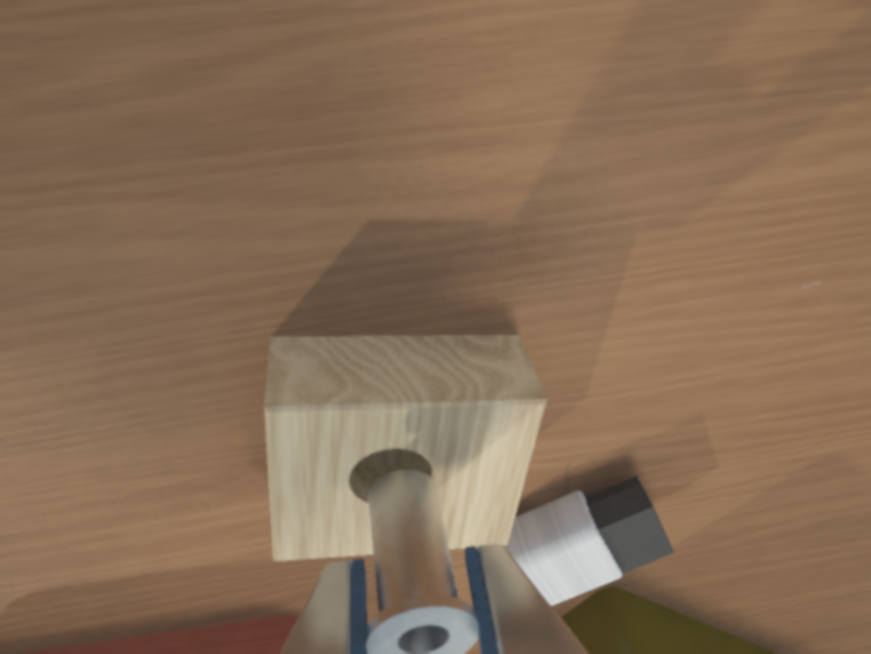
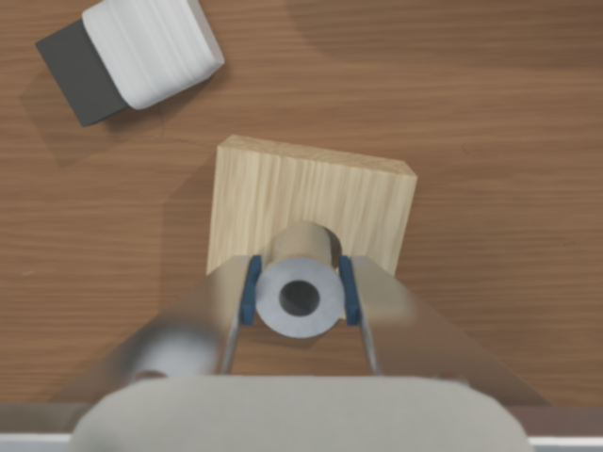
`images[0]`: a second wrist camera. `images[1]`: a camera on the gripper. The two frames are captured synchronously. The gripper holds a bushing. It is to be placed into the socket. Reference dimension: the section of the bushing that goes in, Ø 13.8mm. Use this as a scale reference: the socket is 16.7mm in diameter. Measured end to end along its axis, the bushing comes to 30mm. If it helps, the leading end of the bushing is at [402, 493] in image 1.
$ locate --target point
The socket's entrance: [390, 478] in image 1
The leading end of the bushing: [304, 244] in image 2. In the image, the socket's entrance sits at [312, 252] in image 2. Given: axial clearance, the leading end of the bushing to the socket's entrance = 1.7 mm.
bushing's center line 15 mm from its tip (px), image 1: [412, 559]
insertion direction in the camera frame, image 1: [-0.15, -0.58, 0.80]
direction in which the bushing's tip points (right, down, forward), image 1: [-0.15, -0.58, 0.80]
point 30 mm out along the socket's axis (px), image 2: [308, 308]
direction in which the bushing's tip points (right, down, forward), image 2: [0.05, -0.32, 0.95]
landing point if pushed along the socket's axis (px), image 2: [305, 242]
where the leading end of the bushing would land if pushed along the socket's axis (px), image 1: [401, 486]

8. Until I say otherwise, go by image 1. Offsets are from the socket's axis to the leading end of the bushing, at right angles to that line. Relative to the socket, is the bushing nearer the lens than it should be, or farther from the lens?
Farther

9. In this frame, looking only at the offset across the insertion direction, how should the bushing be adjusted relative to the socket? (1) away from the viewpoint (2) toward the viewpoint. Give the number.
2
